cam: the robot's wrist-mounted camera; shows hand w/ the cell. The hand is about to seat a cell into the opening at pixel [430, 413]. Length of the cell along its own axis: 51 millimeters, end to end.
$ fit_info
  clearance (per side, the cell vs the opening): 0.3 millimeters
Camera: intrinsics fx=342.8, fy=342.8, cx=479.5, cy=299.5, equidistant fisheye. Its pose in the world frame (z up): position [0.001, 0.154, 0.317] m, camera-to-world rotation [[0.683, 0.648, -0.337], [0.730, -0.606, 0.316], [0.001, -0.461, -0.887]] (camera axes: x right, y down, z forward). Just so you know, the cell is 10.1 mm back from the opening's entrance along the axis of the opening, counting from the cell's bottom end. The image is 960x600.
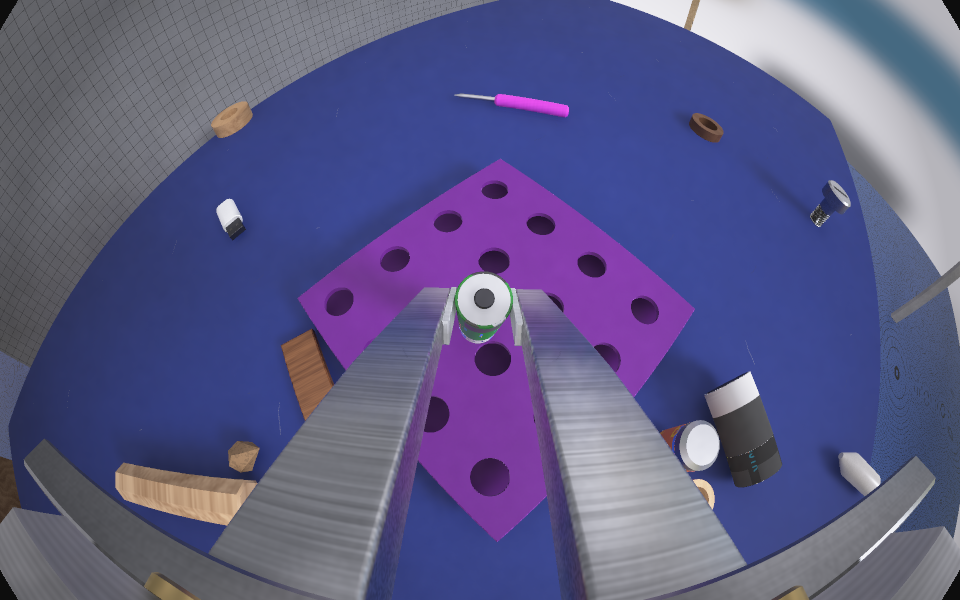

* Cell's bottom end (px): (477, 325)
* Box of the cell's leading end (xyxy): [459, 307, 496, 343]
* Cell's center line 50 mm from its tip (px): (484, 299)
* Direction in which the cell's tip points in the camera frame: [-0.04, 0.20, 0.98]
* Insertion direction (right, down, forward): [0.00, 0.46, 0.89]
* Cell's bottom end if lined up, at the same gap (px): (426, 409)
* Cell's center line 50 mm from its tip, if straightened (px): (477, 248)
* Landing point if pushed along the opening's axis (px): (478, 334)

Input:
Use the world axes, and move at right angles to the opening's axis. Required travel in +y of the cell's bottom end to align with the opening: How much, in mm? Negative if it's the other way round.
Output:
-35.9

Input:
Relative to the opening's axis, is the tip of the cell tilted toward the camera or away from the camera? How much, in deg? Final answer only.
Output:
Away, 16 degrees

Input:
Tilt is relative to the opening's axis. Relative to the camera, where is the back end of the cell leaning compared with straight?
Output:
Toward the camera

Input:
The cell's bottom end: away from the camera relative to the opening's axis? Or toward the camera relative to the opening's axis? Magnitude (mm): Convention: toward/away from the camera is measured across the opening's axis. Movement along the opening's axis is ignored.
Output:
Away, 27.0 mm

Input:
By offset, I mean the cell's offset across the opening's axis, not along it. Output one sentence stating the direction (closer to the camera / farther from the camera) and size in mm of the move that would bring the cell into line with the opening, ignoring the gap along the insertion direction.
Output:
Move it 27.0 mm closer to the camera.

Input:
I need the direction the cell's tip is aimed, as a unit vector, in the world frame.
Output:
[-0.23, 0.16, -0.96]

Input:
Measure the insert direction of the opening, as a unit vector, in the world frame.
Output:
[0.00, 0.00, -1.00]

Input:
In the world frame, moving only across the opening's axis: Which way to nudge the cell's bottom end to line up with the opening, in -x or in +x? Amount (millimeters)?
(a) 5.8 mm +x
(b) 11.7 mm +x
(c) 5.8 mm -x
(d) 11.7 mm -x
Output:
b
